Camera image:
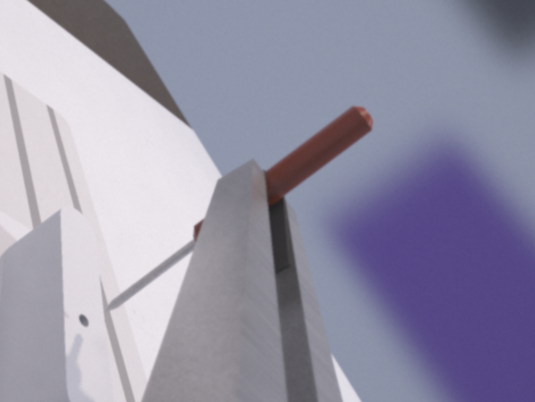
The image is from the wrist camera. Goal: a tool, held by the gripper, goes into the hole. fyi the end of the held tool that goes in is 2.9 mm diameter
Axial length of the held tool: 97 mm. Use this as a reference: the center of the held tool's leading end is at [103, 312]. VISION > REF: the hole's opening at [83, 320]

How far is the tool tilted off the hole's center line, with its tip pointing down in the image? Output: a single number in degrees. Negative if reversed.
1
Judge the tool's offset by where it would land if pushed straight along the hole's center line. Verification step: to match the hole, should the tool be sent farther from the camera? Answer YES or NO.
YES
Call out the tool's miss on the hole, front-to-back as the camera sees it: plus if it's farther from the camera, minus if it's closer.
-3.0 mm
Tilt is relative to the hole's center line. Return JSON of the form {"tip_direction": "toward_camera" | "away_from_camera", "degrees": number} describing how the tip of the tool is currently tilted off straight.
{"tip_direction": "away_from_camera", "degrees": 2}
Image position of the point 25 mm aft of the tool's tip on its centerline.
[168, 263]
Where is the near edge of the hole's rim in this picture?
[80, 322]
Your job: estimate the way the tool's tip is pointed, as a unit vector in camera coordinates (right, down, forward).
[-0.79, 0.60, 0.08]
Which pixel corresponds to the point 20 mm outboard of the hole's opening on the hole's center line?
[135, 283]
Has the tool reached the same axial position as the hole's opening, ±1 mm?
no
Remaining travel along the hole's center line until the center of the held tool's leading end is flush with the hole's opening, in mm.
8.2 mm
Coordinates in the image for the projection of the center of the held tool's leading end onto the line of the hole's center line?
[105, 305]
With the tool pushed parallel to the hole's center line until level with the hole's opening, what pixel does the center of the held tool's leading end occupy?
[81, 327]
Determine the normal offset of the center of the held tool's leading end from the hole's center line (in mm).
3.3
